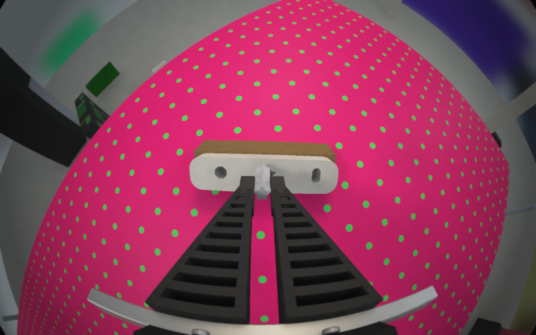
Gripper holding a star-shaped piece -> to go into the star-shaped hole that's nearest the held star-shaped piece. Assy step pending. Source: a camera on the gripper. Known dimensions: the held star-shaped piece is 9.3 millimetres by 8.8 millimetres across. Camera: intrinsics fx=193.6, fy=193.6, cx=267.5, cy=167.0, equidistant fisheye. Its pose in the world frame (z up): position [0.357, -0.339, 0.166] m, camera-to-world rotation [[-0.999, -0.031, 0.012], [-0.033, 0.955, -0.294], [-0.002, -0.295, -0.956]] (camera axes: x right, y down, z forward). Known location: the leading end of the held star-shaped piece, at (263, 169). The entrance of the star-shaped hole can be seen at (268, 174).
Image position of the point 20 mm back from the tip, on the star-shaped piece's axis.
(262, 180)

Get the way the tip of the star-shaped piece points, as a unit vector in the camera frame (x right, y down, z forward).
[-0.01, -0.33, 0.94]

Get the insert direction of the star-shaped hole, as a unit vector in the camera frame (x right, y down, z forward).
[0.02, -0.24, 0.97]

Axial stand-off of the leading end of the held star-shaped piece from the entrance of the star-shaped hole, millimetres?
Hard to tell at this size: roughly 0 to 10 mm. A closer look would help.

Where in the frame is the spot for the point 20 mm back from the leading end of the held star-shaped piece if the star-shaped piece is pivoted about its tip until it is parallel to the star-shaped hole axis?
(261, 177)

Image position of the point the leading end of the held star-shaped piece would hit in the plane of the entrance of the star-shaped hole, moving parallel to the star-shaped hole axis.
(263, 167)

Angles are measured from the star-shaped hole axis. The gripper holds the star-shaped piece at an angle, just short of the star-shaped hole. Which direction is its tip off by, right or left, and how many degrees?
Left, 2 degrees

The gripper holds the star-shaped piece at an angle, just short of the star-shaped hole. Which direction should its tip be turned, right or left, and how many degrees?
Right, 2 degrees

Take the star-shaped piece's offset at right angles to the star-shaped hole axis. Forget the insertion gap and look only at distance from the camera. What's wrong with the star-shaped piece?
Too close to the camera.

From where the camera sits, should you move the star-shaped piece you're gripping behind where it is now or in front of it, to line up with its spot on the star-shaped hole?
Behind

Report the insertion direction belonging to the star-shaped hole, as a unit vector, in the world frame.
[0.00, -0.52, -0.85]

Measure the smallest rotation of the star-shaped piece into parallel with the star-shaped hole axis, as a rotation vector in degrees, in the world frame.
[5, 1, -1]

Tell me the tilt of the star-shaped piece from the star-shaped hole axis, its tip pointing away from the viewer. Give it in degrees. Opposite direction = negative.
-5

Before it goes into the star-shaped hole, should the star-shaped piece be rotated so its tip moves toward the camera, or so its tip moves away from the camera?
It should be rotated so its tip moves away from the camera.
